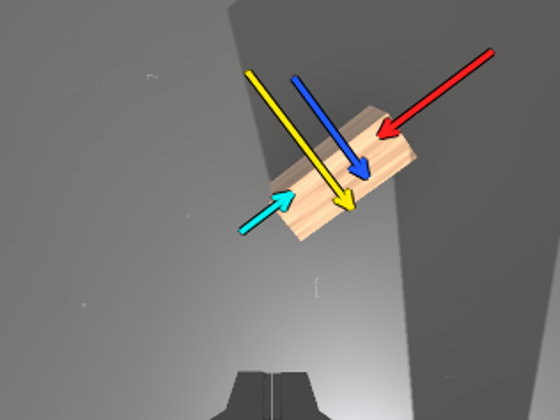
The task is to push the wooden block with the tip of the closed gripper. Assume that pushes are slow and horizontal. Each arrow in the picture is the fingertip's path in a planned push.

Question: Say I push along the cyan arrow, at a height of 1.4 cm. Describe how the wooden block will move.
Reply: It slides along with almost no turn.
